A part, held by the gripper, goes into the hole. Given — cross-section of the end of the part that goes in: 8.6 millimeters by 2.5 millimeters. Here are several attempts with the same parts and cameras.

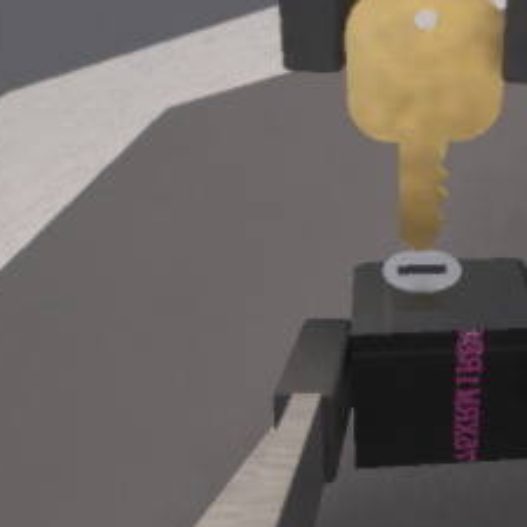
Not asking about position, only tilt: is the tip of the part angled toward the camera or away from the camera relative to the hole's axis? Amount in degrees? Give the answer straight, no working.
0 deg

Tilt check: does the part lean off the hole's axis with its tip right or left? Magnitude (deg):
0 deg

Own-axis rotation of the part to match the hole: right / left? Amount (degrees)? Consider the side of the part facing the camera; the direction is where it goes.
0 deg
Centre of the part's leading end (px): (422, 247)
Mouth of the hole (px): (422, 269)

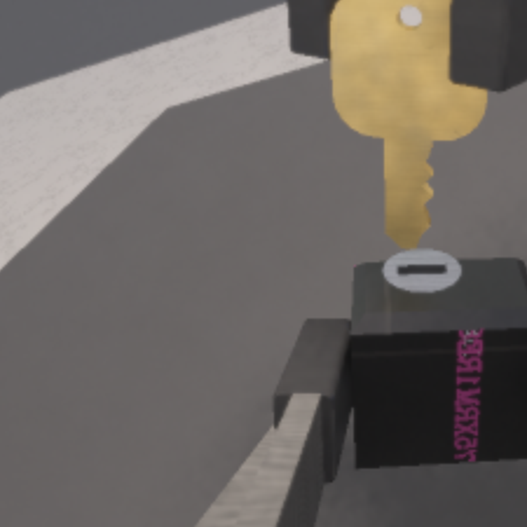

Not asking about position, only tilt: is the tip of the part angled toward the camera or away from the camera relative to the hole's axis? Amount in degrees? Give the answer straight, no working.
0 deg

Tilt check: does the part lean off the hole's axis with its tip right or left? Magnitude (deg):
0 deg

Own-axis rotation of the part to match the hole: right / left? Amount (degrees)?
Right, 11 deg
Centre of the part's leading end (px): (409, 245)
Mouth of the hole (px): (422, 269)
